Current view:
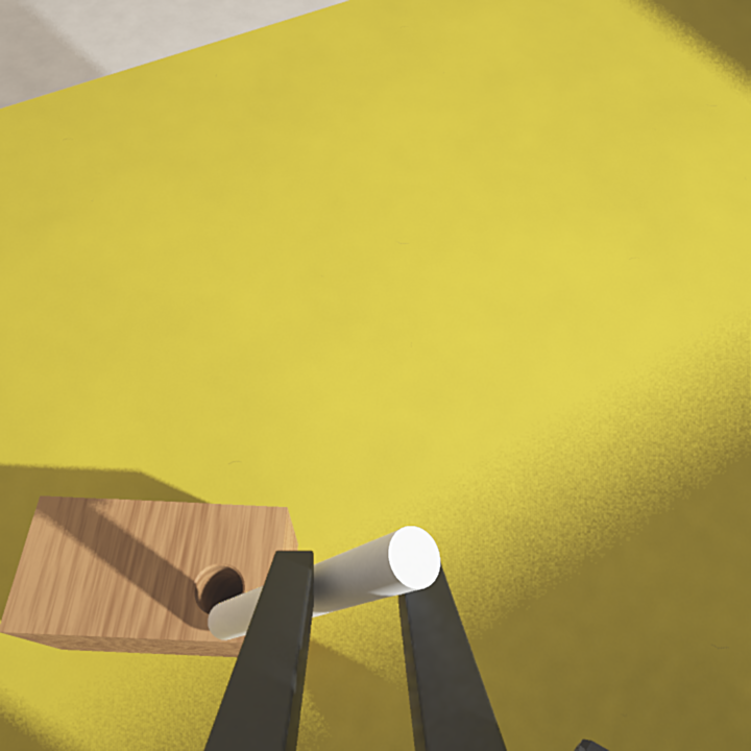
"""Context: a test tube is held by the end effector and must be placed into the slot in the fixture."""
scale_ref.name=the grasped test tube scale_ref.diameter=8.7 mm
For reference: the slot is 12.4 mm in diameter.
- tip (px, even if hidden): x=224, y=621
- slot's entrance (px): x=218, y=589
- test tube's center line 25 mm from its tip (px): x=261, y=608
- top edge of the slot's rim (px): x=221, y=565
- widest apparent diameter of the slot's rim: 52 px
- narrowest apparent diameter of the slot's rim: 46 px
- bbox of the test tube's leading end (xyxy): [208, 604, 239, 638]
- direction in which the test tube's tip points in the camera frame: [-0.51, 0.40, 0.76]
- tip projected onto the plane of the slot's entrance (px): x=227, y=623

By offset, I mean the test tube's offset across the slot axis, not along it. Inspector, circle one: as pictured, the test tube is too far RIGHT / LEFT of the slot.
Right

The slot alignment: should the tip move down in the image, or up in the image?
up

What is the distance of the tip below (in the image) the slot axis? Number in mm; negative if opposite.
8.1

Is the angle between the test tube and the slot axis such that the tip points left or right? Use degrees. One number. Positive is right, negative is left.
-29

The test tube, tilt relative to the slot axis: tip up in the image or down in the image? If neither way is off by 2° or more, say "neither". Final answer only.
neither
